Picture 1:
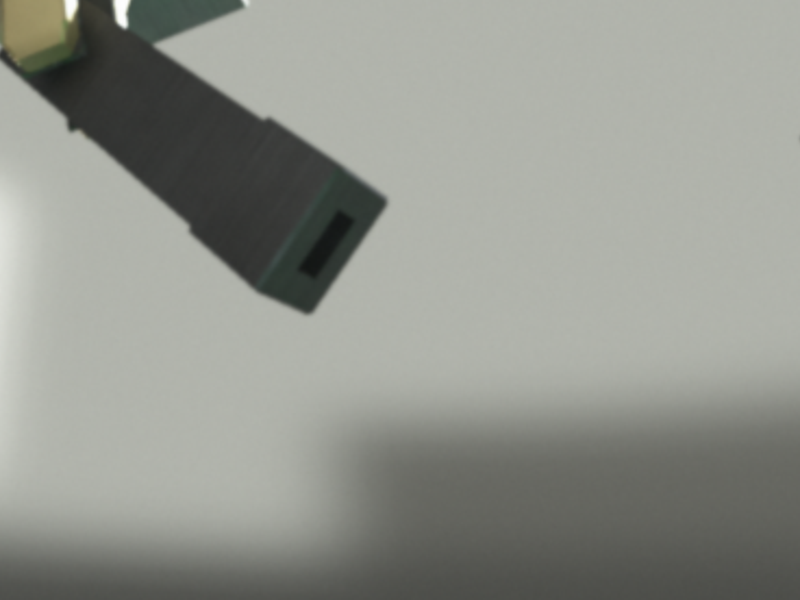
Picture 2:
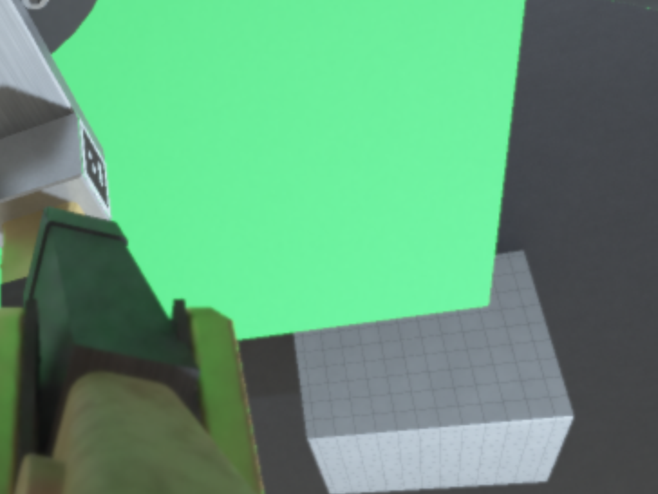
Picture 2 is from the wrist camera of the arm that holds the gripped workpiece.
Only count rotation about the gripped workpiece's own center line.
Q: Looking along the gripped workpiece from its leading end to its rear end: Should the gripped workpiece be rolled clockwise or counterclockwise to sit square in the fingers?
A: Clockwise

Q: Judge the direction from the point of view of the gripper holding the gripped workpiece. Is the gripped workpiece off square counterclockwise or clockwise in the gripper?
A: Clockwise

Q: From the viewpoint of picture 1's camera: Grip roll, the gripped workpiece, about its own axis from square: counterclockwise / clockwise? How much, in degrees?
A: Counterclockwise, 14°
